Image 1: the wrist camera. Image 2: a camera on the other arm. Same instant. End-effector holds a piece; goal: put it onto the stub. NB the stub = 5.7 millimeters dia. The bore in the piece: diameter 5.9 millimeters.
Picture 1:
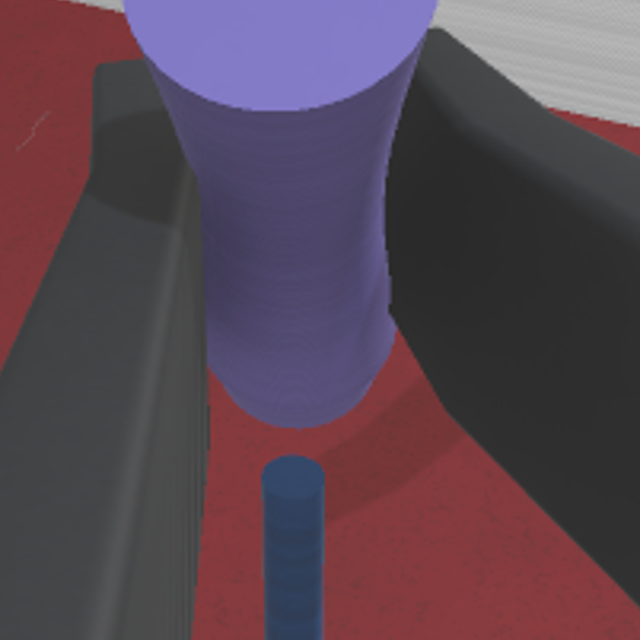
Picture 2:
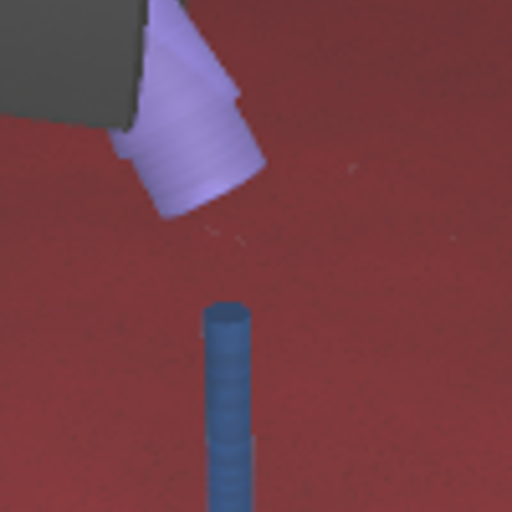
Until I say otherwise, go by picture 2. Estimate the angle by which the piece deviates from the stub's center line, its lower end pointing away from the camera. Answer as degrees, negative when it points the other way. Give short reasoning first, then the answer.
If it were straight, the piece would be seen about 67° from end-on
It's seen about 83° from end-on
Its rear end leans 83 - 67 = 16° farther from the camera, so its lower end points closer to the camera
Answer: -16
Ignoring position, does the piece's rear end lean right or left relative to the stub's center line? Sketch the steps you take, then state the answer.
Lower end at [214, 190]
10 mm back along its center line: [173, 114]
If it were straight, that would be at [212, 109]
The difference has a component of 39.9 px left
At about 8.8 px/mm, that's 39.9 / 8.8 = 4.5 mm
Its rear end leans asin(4.5 / 10) = 27° that way, so its lower end points right
Answer: Left
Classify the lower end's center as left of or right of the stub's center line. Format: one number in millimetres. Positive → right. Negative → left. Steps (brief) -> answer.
Lower end at [214, 190], stub at [226, 312]
Gap along the axis ≈ 15.7 mm
Pushed straight on, it lands at [216, 311]
Its miss has a component of 10.0 px left
Scale that way ≈ 8.39 px/mm
Offset = 10.0 / 8.39 = 1.2 mm
Answer: -1.2
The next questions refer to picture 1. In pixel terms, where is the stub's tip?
[293, 476]
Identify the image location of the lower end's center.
[296, 351]
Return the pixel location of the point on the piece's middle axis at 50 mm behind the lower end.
[282, 40]
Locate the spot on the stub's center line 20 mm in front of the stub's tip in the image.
[292, 302]
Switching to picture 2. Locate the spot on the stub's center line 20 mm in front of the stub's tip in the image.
[224, 157]
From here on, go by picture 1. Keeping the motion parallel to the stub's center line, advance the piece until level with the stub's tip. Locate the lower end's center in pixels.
[296, 486]
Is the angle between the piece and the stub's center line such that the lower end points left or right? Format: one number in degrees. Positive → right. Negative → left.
1
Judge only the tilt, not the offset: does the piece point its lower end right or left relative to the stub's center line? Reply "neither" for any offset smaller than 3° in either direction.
neither
